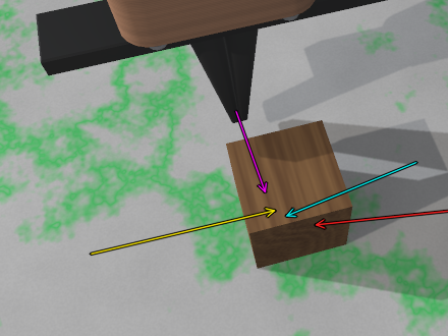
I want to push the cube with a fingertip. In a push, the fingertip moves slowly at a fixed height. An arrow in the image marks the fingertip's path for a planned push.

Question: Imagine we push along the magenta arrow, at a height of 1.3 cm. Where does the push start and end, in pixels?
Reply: From (236, 111) to (265, 191)

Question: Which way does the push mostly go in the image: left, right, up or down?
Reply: down

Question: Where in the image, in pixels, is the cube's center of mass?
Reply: (288, 196)

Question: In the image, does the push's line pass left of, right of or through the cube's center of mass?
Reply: Left of it

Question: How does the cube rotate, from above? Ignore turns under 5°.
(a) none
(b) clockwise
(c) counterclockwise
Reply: c
